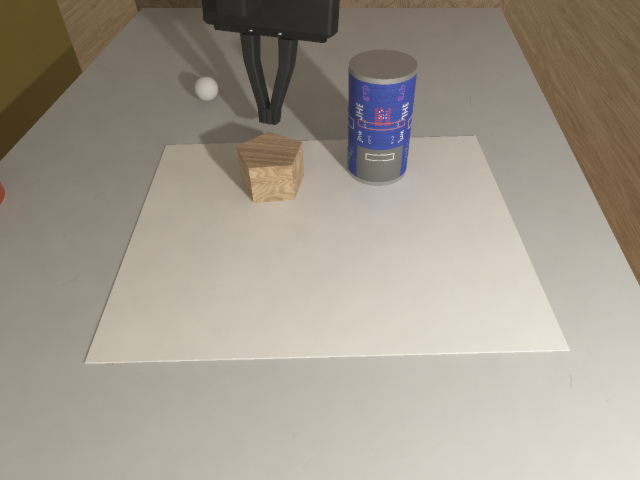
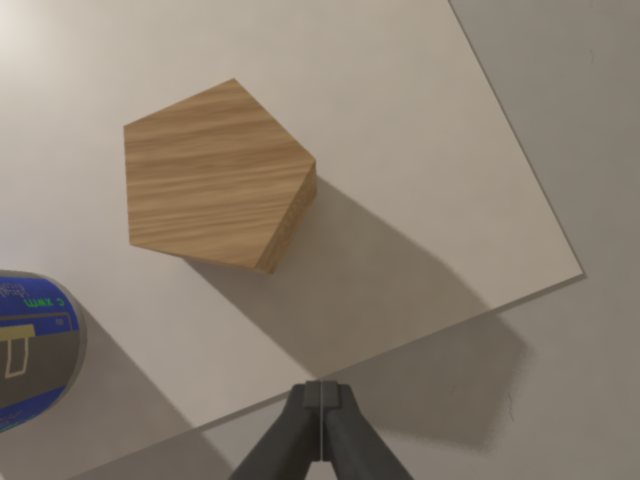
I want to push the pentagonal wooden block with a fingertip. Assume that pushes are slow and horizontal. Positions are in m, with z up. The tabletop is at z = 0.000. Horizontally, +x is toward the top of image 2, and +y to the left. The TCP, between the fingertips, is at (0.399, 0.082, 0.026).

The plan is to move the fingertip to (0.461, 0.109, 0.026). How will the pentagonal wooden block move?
It slides along with almost no turn.

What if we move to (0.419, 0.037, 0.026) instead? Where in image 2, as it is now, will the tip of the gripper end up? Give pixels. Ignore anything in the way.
(440, 346)

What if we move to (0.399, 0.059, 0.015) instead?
(379, 396)
